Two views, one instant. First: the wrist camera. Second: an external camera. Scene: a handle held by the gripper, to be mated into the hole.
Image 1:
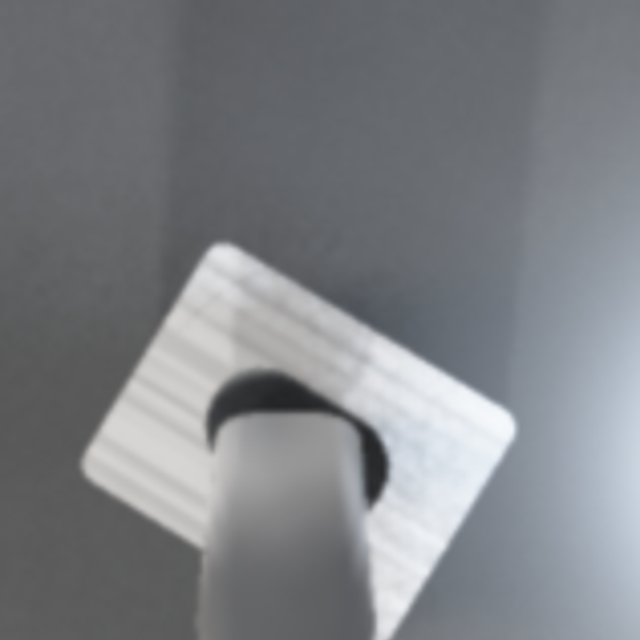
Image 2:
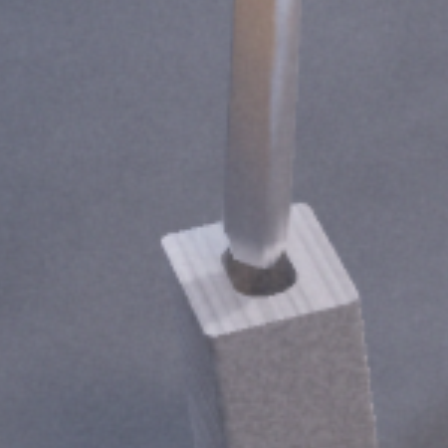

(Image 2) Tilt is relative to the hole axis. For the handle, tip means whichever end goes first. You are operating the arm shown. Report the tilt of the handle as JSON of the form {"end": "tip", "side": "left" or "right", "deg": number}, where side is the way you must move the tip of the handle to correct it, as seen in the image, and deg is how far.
{"end": "tip", "side": "right", "deg": 10.5}
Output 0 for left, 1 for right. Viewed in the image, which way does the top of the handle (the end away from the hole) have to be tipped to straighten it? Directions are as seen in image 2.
0
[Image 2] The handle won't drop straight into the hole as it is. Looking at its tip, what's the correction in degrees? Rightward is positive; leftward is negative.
+10.5°
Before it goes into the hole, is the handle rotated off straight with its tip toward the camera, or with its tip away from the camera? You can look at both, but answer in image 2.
It's rotated with its tip toward the camera.
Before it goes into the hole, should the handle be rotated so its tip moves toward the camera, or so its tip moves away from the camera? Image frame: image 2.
It should be rotated so its tip moves away from the camera.
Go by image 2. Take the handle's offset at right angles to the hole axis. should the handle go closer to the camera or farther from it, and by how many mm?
farther from the camera, 1 mm
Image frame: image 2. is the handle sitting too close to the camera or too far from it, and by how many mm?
too close to the camera, 1 mm
